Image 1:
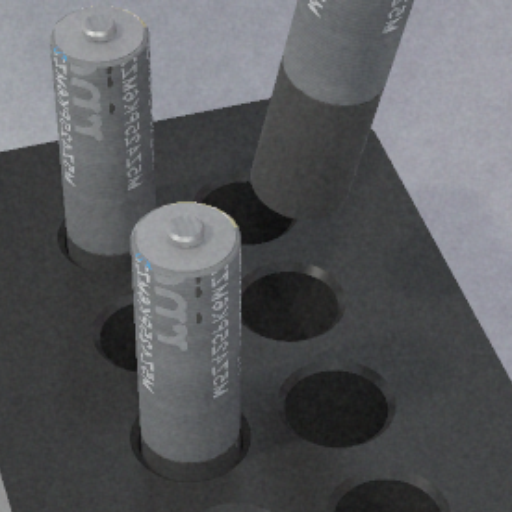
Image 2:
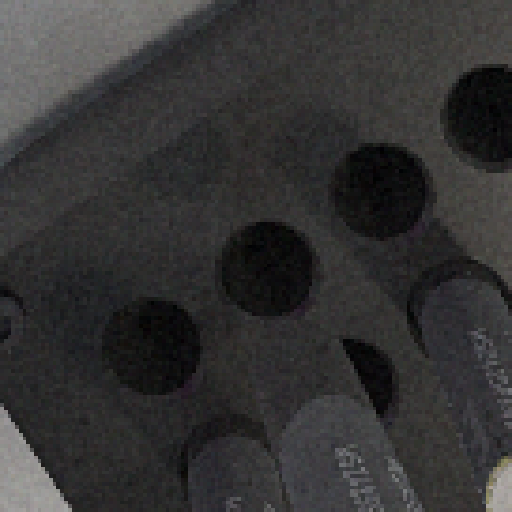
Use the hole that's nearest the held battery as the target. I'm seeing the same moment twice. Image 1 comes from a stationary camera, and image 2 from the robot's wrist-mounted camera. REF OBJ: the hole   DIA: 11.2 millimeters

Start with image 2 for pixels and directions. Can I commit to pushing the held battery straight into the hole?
Not yet. Swing the held battery's back end 5 degrees left and 11 degrees farther from the camera, pivoting on its tip. Move the held battery 1.2 mm left and 0.7 mm farther from the camera. Then push it straight in.
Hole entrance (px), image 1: (289, 300)
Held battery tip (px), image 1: (298, 184)
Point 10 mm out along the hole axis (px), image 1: (291, 235)
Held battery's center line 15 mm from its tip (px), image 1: (330, 82)
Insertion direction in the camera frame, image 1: [0.01, 0.64, 0.77]
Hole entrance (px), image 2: (267, 274)
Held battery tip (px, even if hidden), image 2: (299, 372)
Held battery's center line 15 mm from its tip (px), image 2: (330, 447)
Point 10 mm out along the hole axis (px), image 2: (279, 329)
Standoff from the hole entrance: 18.3 mm
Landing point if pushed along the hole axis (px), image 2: (276, 266)
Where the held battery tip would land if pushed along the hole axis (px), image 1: (294, 308)
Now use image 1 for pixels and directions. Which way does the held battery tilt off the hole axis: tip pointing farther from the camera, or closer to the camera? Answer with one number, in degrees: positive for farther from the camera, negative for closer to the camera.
5
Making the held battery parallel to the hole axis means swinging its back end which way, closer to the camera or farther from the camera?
Farther
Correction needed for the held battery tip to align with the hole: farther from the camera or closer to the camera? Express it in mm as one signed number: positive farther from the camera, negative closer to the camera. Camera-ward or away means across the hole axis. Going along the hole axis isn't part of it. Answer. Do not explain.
1.2
